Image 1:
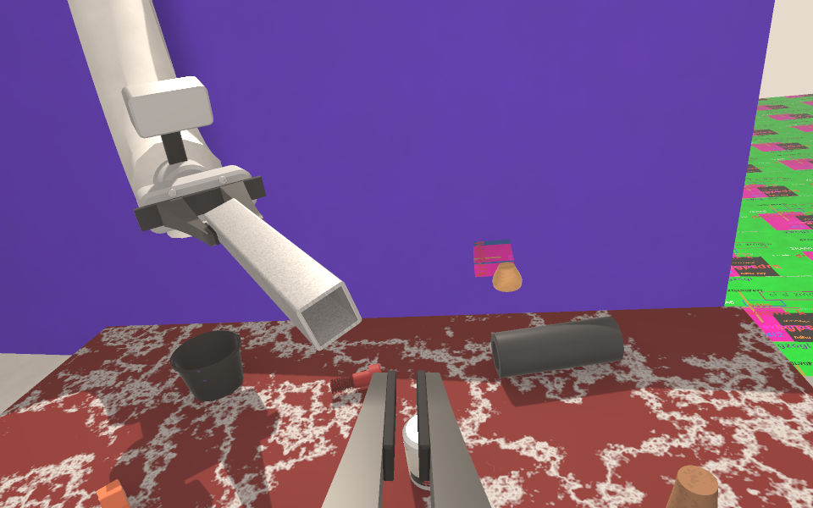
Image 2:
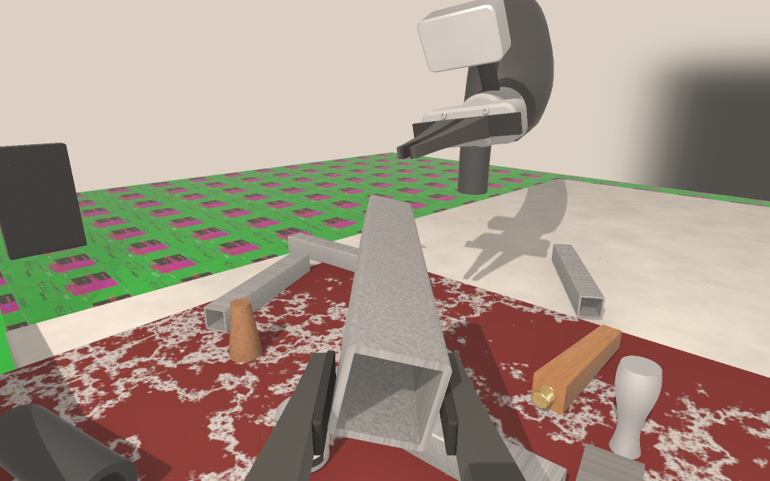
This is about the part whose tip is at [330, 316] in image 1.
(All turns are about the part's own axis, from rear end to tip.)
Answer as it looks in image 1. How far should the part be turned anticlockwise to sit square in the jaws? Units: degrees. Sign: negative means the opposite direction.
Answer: -13

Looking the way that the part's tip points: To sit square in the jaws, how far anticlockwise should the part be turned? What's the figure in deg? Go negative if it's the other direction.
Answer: 13

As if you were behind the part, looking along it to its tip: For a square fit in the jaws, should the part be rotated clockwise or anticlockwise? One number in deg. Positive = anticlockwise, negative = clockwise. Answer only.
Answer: 13

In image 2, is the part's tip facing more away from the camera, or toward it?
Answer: away
